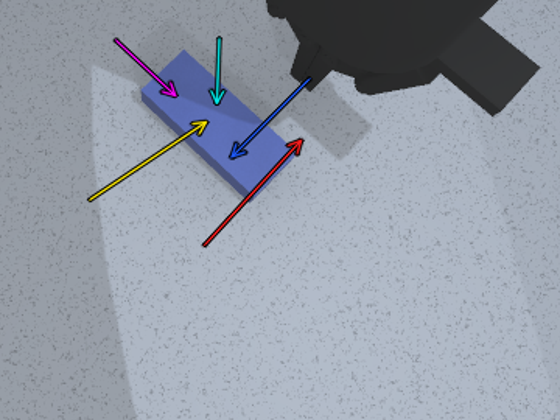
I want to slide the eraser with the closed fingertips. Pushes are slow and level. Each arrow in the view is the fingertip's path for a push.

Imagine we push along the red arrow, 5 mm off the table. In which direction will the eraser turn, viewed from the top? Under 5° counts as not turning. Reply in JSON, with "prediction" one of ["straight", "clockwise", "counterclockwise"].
{"prediction": "counterclockwise"}
